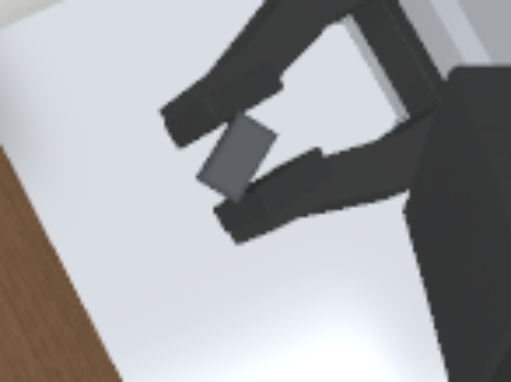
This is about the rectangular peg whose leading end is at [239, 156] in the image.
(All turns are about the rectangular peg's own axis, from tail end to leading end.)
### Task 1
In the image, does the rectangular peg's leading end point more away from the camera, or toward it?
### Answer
toward

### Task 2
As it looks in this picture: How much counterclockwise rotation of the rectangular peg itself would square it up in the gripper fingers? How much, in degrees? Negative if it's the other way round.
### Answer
-29
